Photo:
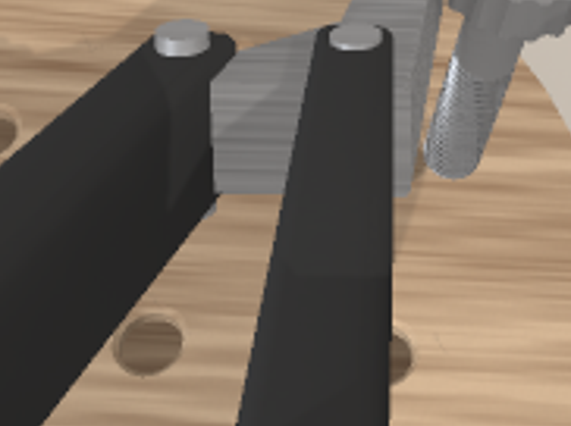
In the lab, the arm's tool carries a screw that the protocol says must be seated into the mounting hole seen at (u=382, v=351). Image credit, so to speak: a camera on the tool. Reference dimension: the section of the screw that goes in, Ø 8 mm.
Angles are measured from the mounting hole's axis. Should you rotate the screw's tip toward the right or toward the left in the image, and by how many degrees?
Toward the right, 8°
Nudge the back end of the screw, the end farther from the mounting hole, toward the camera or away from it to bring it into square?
Away from it
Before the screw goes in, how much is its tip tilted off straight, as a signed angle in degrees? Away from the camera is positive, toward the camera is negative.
+2°
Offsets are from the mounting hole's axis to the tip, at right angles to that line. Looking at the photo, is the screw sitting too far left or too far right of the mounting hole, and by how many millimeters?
Too far right, 7.7 mm
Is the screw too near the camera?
No
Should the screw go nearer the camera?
Yes
